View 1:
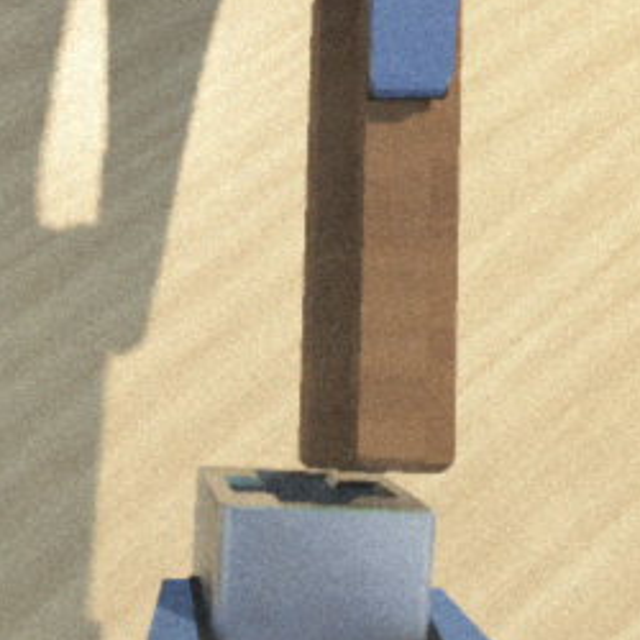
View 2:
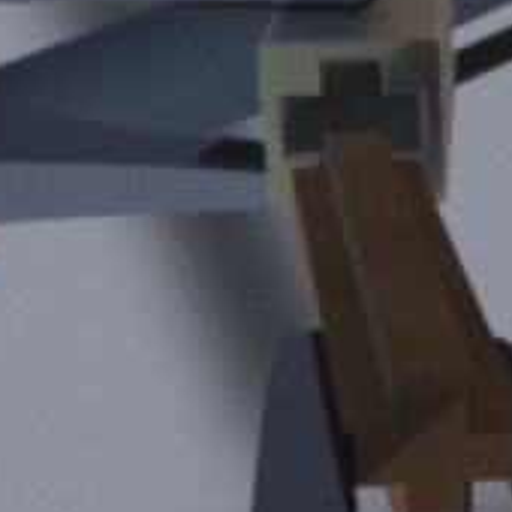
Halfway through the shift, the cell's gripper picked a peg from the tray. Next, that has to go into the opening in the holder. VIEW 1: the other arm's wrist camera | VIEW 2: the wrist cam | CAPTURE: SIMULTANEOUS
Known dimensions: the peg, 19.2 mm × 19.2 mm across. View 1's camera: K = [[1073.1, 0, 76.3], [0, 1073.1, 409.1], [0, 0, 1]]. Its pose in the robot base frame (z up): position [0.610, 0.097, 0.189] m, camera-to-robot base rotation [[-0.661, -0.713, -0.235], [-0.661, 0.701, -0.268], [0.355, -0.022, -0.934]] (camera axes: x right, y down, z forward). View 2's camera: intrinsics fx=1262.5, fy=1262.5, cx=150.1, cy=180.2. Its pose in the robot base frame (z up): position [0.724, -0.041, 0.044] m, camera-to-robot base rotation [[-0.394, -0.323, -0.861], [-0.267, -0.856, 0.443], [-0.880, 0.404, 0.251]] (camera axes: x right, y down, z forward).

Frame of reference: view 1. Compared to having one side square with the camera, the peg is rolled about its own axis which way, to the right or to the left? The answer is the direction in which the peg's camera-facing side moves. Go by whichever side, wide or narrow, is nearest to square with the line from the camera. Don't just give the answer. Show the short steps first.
Across its leading end, its midline runs from [311, 467] to [436, 473]
Square to the camera, that would run from [310, 468] to [438, 473]
So it's rolled about 13° to the right
Answer: Right

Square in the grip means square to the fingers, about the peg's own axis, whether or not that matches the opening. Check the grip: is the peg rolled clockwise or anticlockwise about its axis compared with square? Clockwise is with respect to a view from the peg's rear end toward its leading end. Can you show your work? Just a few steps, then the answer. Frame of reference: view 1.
Across its leading end, its midline runs from [311, 467] to [436, 473]
Square in the fingers, that would run from [310, 468] to [438, 473]
So it's rolled about 7° anticlockwise
Answer: Anticlockwise

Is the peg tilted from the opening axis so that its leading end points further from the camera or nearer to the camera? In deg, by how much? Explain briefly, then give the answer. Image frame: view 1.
If it were straight, the peg would be seen about 80° from end-on
It's seen about 93° from end-on
Its rear end leans 93 - 80 = 13° further from the camera, so its leading end points nearer to the camera
Answer: 13° nearer

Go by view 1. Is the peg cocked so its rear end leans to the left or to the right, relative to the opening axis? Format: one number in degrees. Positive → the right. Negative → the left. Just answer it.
-2

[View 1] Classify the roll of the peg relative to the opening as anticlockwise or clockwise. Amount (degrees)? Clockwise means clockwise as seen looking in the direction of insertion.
3° clockwise
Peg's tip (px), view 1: [373, 470]
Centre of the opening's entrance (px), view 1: [306, 486]
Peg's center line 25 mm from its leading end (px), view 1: [377, 289]
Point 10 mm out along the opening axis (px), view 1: [311, 413]
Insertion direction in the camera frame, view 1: [-0.03, 0.99, 0.13]
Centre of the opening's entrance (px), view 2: [352, 126]
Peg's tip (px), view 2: [352, 185]
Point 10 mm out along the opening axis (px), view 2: [346, 151]
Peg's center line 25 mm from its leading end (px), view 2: [376, 262]
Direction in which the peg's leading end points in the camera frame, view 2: [0.02, -0.41, 0.91]
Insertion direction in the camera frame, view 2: [0.24, -0.41, 0.88]
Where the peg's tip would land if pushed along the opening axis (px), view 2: [354, 178]
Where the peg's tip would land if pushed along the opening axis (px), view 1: [372, 488]

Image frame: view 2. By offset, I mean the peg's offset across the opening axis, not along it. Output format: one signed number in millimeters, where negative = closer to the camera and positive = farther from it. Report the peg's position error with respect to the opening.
8.6

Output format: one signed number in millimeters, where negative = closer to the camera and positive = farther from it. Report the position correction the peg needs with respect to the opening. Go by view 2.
-8.6

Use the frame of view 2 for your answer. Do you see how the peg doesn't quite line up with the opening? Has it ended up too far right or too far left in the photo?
It's ended up too far right.

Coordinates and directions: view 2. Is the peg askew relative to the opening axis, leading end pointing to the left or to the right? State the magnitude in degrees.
12° left

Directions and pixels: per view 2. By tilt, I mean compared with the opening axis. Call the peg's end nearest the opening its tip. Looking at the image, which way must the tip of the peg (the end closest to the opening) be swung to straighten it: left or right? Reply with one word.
right
